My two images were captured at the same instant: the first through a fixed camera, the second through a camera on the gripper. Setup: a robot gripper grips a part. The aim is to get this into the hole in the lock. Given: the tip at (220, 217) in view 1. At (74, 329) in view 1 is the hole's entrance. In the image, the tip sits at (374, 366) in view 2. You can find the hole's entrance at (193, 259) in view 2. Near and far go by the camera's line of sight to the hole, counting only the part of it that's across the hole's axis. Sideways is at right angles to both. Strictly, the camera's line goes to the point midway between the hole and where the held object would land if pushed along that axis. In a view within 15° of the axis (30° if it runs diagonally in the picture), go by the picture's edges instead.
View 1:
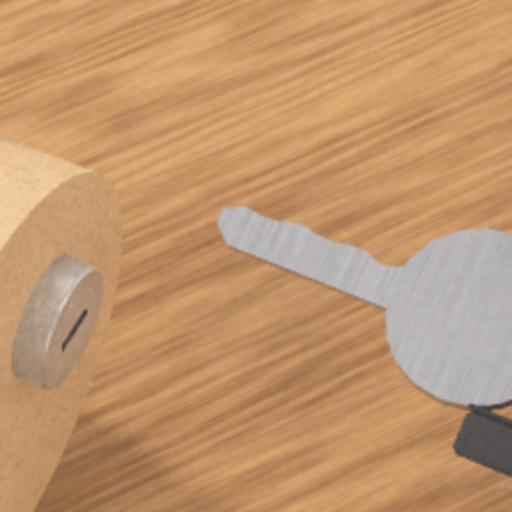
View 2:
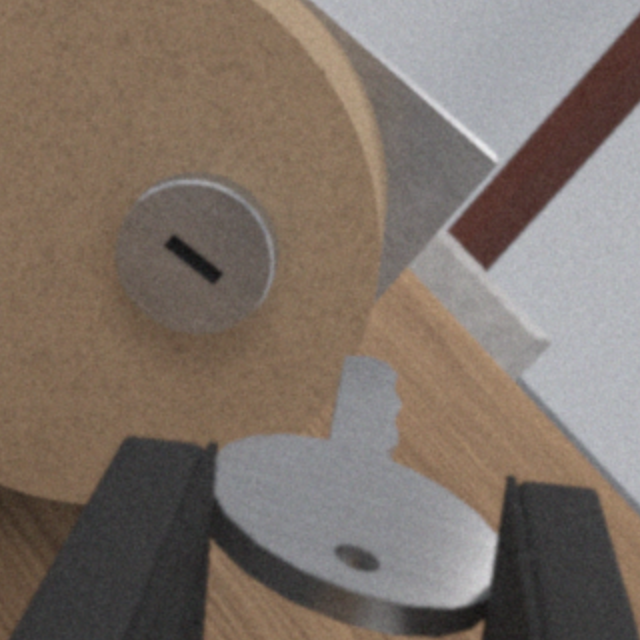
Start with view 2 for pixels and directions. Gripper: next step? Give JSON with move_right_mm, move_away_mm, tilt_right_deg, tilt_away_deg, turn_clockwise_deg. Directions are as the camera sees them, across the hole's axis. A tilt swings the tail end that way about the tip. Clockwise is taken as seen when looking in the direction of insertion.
{"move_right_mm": -24.8, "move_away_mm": -0.7, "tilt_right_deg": 0, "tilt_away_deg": 0, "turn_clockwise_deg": 20}

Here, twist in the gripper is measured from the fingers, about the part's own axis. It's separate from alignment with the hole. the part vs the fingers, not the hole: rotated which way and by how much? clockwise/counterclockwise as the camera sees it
clockwise, 14°

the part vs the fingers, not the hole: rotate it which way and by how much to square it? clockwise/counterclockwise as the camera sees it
counterclockwise, 14°
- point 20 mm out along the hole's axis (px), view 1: (193, 378)
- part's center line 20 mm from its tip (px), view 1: (340, 264)
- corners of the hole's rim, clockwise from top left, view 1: (86, 306), (86, 314), (62, 352), (61, 344)
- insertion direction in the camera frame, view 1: [-0.89, -0.38, 0.24]
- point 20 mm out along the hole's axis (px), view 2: (163, 305)
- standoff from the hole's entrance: 13 mm
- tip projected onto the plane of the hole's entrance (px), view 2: (378, 333)
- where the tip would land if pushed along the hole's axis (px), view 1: (145, 187)

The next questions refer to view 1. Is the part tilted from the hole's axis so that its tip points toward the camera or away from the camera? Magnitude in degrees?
0°
